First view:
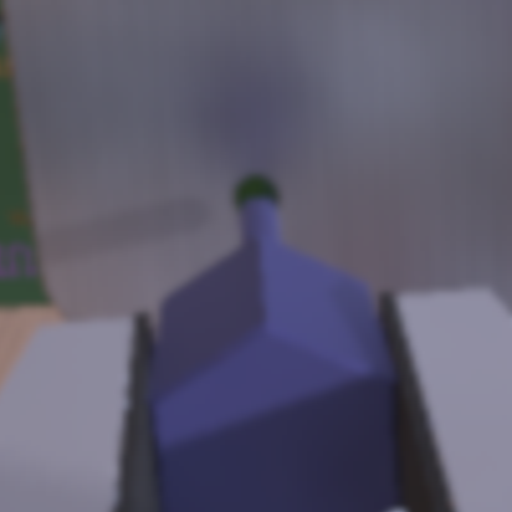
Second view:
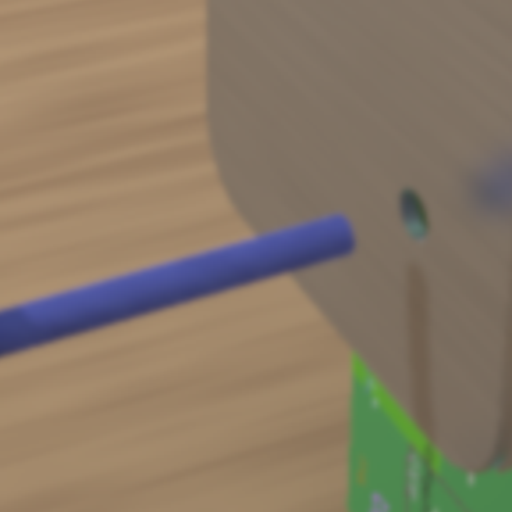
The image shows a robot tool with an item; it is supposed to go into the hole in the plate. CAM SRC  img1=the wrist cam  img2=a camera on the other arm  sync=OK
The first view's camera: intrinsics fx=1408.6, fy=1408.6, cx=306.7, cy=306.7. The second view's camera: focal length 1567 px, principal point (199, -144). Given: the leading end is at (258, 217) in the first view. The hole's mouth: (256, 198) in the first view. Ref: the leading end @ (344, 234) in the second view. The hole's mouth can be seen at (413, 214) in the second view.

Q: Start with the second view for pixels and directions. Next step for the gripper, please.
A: It's lined up and straight, so guide it straight in.
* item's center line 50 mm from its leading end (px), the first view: (272, 393)
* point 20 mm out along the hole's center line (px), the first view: (260, 247)
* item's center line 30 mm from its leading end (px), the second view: (60, 316)
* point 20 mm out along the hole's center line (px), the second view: (236, 265)
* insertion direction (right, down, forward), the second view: [0.91, -0.16, 0.39]
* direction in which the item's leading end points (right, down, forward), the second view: [0.91, -0.16, 0.39]
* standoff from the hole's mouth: 8.1 mm
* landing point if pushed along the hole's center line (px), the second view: (413, 214)
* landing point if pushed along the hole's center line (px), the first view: (256, 198)
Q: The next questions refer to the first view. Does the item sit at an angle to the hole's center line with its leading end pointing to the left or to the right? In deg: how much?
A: 0.0°
